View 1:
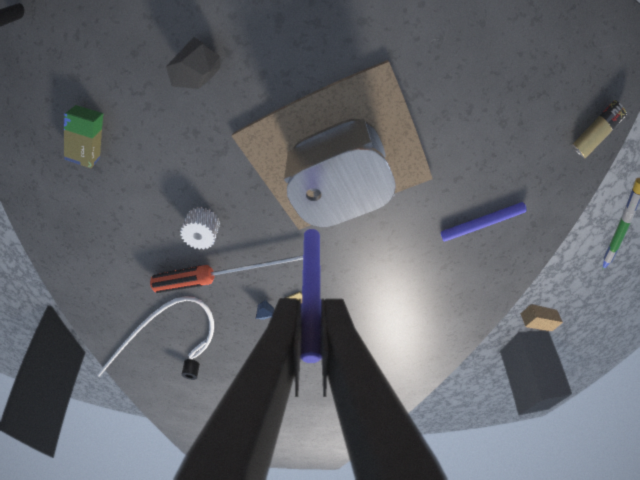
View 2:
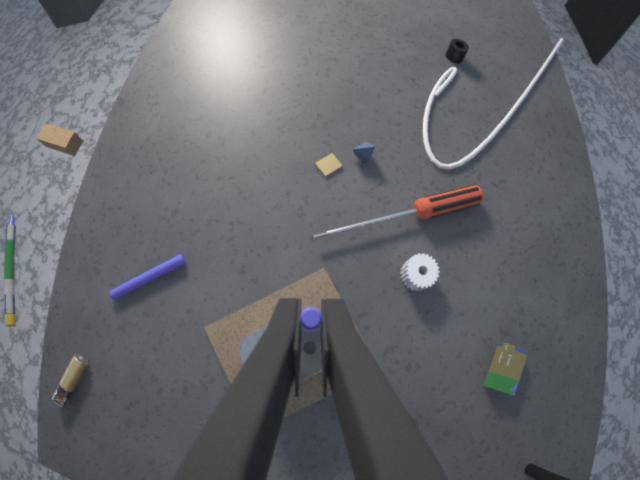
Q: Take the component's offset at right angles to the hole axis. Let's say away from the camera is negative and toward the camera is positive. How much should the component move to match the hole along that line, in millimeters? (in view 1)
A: +13.8 mm
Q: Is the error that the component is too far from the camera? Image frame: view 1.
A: Yes
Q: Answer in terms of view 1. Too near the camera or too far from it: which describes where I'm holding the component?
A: Too far from it.
